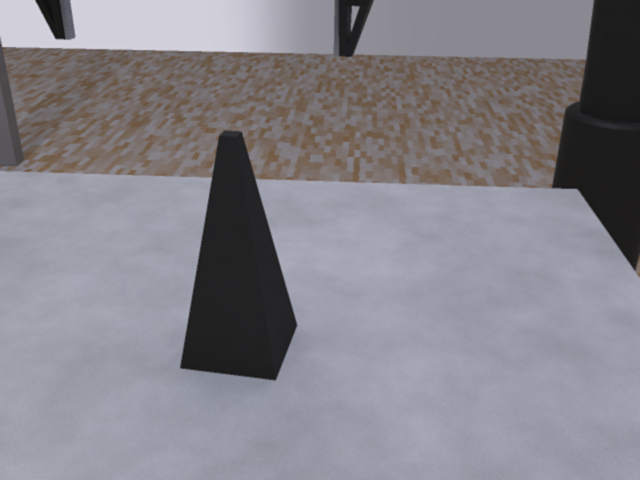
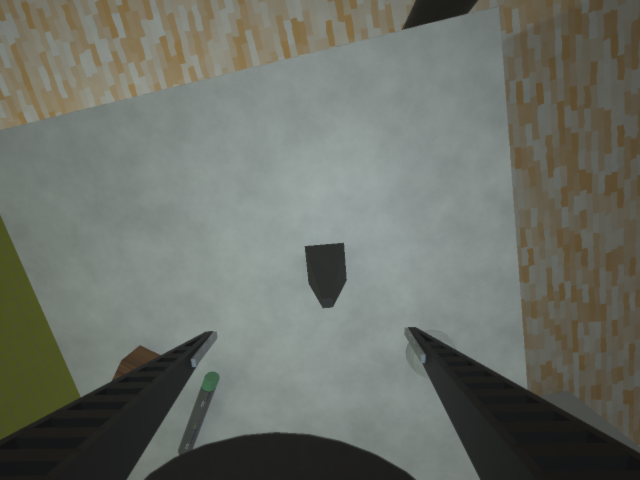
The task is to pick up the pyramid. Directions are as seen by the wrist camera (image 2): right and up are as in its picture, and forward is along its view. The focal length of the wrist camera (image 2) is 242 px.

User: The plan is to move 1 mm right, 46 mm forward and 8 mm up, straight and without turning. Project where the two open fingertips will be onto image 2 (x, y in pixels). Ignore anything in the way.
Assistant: (243, 301) and (384, 297)

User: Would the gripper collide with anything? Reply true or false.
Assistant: false

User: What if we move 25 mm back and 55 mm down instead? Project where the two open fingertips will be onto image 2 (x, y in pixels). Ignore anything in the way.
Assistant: (195, 467) and (422, 465)

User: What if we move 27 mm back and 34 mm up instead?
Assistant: (193, 286) and (424, 280)

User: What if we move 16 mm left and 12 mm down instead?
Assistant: (190, 355) and (376, 351)

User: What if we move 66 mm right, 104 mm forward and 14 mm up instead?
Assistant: (326, 280) and (434, 278)
